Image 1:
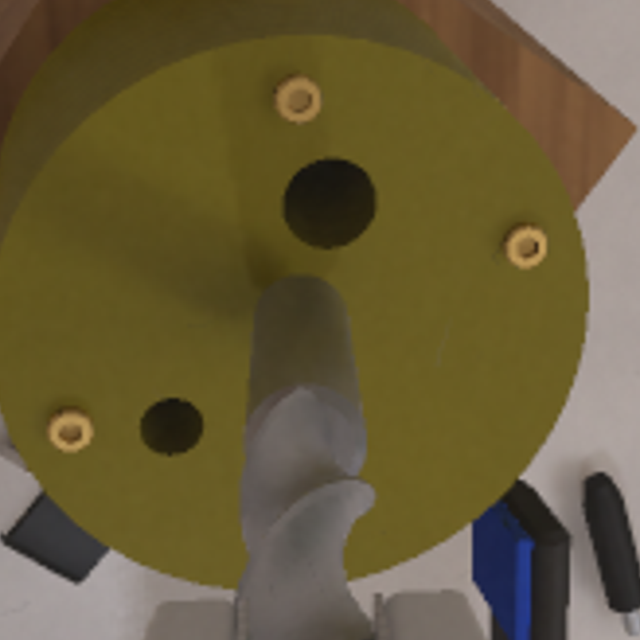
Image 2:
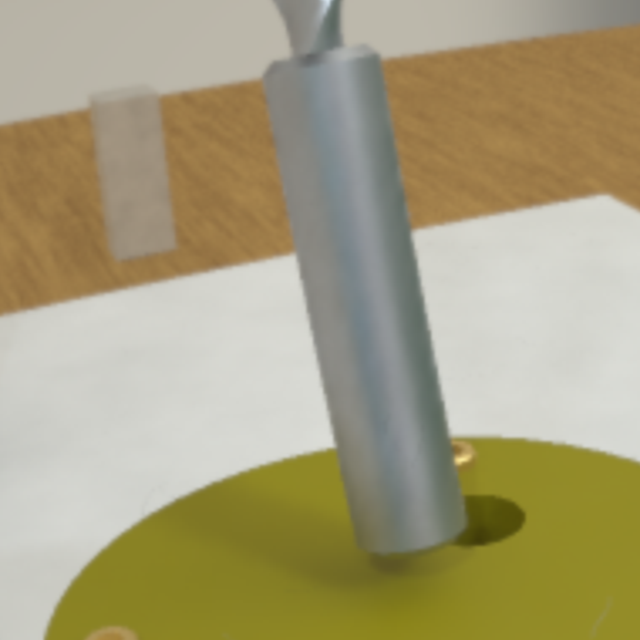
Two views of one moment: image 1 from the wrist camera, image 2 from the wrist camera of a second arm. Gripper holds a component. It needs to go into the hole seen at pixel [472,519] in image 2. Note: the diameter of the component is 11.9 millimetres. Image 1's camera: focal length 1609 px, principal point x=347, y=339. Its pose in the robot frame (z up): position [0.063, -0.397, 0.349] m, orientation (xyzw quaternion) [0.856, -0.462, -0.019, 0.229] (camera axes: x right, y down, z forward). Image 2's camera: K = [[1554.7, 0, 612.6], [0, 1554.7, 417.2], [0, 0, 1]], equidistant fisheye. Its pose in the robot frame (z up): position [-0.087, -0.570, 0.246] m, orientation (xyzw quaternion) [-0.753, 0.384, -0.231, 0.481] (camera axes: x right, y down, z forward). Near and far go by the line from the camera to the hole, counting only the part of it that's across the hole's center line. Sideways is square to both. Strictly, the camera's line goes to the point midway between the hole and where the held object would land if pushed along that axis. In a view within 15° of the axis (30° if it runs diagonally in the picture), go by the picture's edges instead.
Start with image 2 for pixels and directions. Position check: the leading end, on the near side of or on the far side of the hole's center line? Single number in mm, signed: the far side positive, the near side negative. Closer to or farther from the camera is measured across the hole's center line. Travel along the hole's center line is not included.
-12.4
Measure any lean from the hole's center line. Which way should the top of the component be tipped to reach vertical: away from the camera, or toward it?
toward
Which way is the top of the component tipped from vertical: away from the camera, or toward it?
away
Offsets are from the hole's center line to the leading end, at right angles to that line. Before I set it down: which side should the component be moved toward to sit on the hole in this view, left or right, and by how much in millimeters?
Right, 6.6 millimeters
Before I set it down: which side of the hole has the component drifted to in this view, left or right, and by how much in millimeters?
Left, 6.6 millimeters
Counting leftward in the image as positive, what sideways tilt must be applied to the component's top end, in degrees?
-6°
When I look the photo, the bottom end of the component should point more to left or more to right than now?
left
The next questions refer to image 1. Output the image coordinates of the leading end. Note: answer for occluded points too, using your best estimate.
x=301, y=318
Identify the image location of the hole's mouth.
x=329, y=204
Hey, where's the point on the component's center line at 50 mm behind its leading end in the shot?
x=305, y=442
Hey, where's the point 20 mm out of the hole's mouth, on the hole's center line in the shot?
x=359, y=262
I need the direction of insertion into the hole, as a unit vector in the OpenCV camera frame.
[-0.18, -0.41, 0.89]
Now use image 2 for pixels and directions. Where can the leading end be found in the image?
x=413, y=542
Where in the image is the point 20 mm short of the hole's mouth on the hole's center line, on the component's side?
x=461, y=358
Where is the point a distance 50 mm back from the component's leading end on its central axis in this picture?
x=321, y=68
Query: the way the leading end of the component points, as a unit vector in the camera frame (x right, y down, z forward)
[0.16, 0.95, 0.26]
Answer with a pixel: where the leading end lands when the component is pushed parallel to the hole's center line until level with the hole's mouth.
x=417, y=581
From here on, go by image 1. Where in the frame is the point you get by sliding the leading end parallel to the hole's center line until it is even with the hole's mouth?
x=295, y=303
